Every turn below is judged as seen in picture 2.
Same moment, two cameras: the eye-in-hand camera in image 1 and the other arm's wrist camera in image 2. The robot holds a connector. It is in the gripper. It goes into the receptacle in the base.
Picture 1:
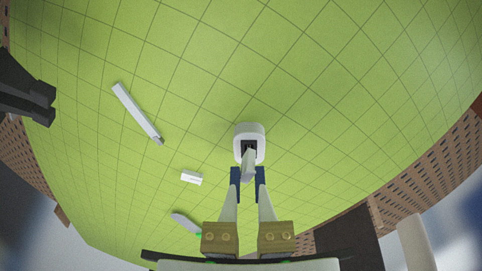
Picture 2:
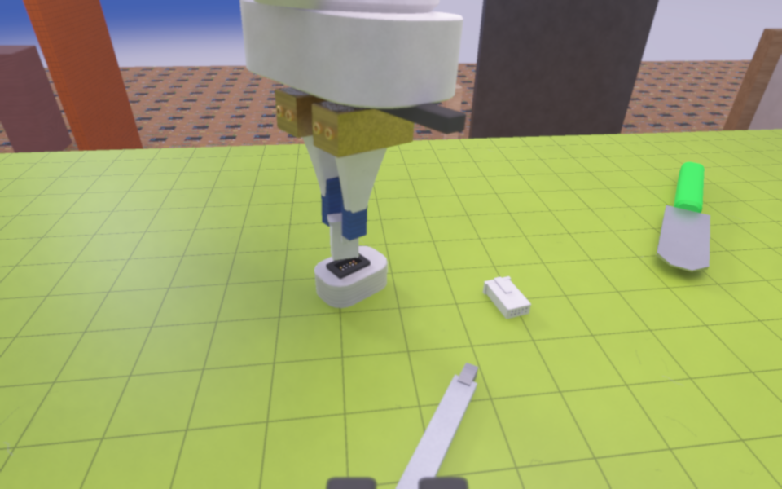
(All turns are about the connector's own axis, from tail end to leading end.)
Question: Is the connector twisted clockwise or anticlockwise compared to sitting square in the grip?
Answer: Clockwise
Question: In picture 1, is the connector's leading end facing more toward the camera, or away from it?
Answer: Away
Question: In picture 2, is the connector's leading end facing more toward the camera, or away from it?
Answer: Away
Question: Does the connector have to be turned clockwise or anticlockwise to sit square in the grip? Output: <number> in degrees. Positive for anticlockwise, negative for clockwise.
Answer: 24.1
